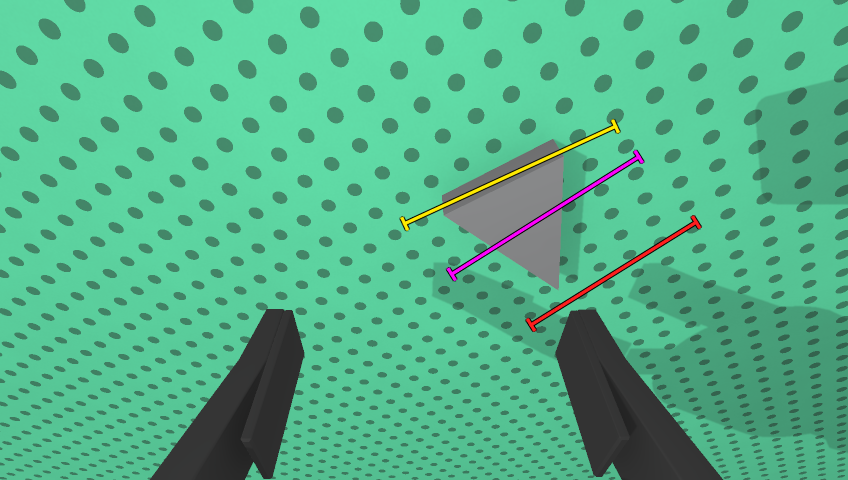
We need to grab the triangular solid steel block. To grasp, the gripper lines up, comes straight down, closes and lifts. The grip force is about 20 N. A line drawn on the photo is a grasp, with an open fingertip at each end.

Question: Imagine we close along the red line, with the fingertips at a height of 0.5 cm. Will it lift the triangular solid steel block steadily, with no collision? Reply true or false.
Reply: false
